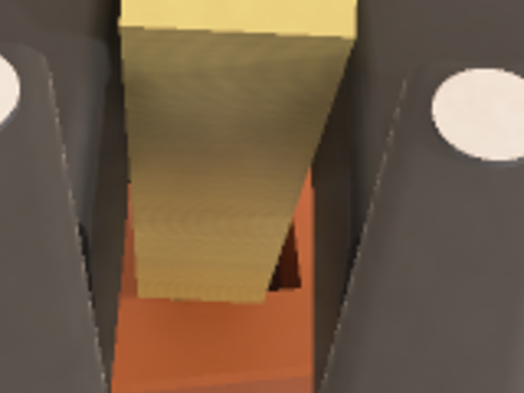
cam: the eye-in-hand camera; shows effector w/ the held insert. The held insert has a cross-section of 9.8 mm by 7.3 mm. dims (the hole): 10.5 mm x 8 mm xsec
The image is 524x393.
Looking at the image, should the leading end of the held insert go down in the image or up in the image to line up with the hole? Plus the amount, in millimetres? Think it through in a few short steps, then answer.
Tip at [202, 254], hole at [232, 246]
Gap along the axis ≈ 3.5 mm
Pushed straight in, it lands at [202, 263]
Its miss has a component of 16.4 px down in the image
Scale that way ≈ 12.07 px/mm
Offset = 16.4 / 12.07 = 1.4 mm
So: 1.4 mm up
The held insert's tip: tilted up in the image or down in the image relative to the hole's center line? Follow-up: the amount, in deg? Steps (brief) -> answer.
Tip at [202, 254]
50 mm back along its center line: [228, 46]
If it were straight, that would be at [196, 59]
The difference has a component of 13.5 px up in the image
At about 19.19 px/mm, that's 13.5 / 19.19 = 0.7 mm
Its rear end leans asin(0.7 / 50) = 1° that way, so its tip points down in the image
So: 1 deg down
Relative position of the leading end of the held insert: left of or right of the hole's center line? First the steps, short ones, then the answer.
Tip at [202, 254], hole at [232, 246]
Gap along the axis ≈ 3.5 mm
Pushed straight in, it lands at [202, 263]
Its miss has a component of 29.8 px left
Scale that way ≈ 12.26 px/mm
Offset = 29.8 / 12.26 = 2.4 mm
So: Left
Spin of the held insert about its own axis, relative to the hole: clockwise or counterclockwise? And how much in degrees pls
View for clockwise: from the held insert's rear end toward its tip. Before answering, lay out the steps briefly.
Across its tip, its midline runs from [140, 251] to [263, 258]
Matched to the hole, that would run from [140, 260] to [263, 249]
So it's rolled about 9° clockwise
So: 9 deg clockwise
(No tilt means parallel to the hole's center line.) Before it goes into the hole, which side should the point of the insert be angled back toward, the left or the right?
It should be angled back toward the right.
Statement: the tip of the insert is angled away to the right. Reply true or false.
false
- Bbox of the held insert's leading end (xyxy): [137, 206, 265, 303]
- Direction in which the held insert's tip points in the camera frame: [0.00, 0.29, 0.96]
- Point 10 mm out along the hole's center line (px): [233, 220]
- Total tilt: 2 deg
